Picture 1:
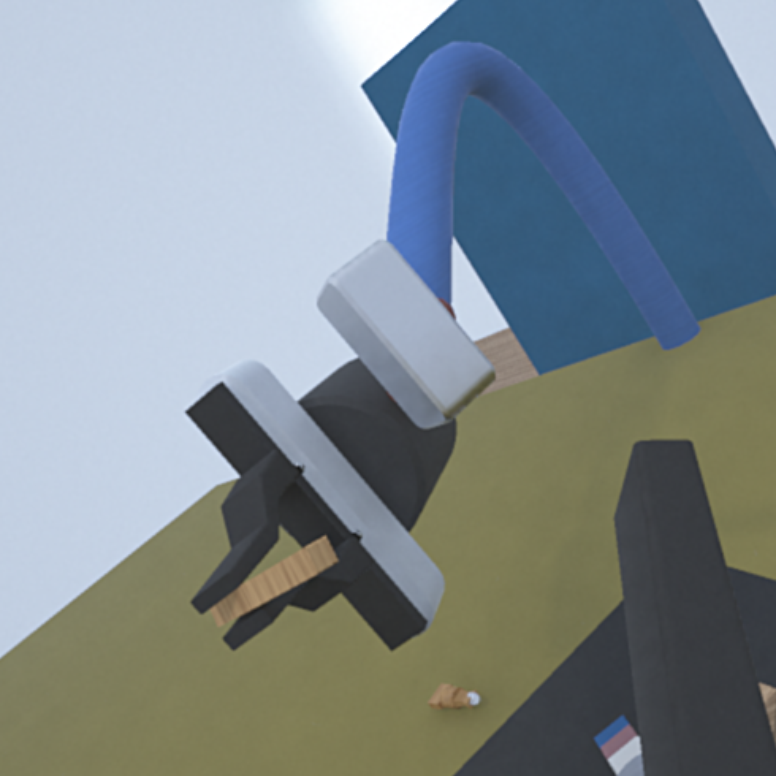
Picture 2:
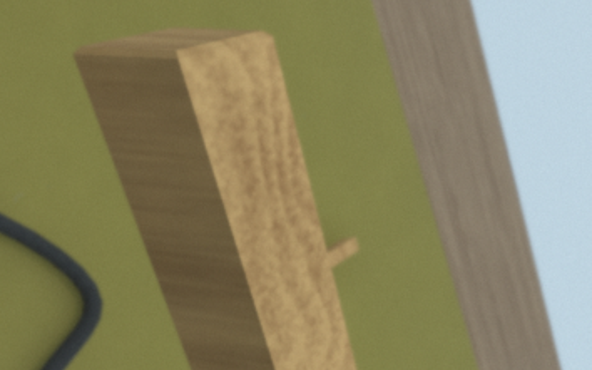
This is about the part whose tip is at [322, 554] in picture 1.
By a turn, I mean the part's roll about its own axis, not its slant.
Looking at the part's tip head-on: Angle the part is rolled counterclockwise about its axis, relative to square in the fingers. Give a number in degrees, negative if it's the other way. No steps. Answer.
-16

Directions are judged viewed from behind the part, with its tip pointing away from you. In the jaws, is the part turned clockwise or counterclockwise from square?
Counterclockwise

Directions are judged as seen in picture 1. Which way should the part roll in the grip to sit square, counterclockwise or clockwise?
Counterclockwise

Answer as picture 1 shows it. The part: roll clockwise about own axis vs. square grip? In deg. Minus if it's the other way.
16
